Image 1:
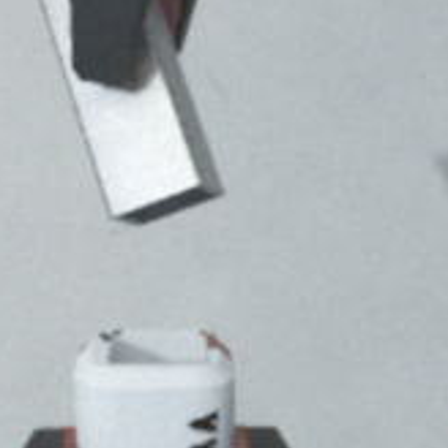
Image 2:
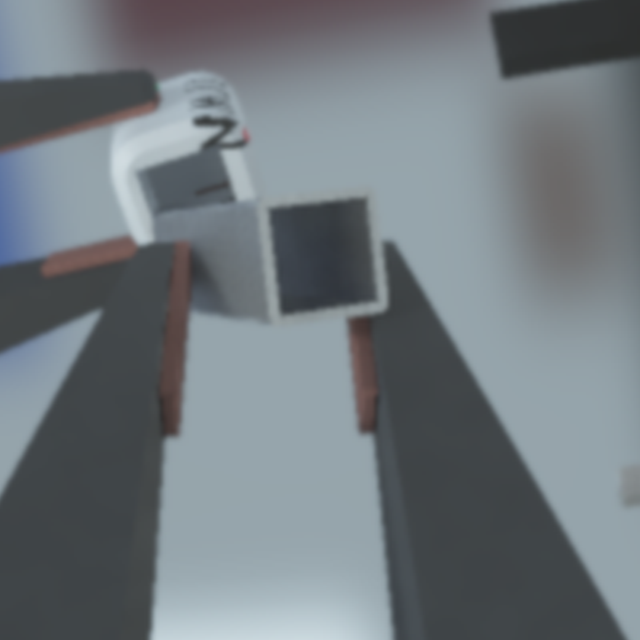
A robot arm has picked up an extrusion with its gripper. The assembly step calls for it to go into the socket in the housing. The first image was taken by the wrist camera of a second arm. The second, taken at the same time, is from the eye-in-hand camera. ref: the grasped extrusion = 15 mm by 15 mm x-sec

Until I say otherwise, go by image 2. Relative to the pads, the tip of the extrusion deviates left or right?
Left
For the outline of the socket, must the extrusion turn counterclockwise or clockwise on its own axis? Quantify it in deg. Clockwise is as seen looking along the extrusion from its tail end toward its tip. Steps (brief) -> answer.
Across its tip, its midline runs from (196, 209) to (207, 303)
Matched to the socket, that would run from (185, 211) to (219, 300)
So it's rolled about 15° clockwise
Final answer: Counterclockwise, 15°
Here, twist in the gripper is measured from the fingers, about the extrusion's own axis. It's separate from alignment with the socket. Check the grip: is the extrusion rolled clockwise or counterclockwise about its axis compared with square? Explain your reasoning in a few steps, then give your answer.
Across its tip, its midline runs from (196, 209) to (207, 303)
Square in the fingers, that would run from (201, 208) to (202, 304)
So it's rolled about 6° counterclockwise
Final answer: Counterclockwise
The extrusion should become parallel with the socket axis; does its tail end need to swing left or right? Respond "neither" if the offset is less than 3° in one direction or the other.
Left
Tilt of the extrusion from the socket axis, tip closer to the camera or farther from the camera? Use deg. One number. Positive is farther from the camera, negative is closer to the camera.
+21
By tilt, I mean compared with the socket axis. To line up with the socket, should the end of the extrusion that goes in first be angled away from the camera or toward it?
toward
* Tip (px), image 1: (169, 206)
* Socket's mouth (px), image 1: (158, 348)
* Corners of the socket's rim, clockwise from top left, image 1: (111, 335), (205, 334), (210, 363), (107, 364)
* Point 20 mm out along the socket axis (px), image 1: (158, 222)
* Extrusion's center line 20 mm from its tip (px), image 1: (129, 87)
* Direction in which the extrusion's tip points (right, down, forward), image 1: [0.31, 0.95, 0.03]
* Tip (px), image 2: (202, 256)
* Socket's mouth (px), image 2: (190, 196)
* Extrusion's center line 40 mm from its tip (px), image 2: (297, 255)
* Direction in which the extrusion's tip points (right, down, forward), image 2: [-0.36, 0.01, 0.93]
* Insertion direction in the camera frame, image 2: [-0.13, -0.39, 0.91]
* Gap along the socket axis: 22.5 mm
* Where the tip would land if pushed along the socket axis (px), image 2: (193, 205)
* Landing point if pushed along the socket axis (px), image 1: (169, 348)
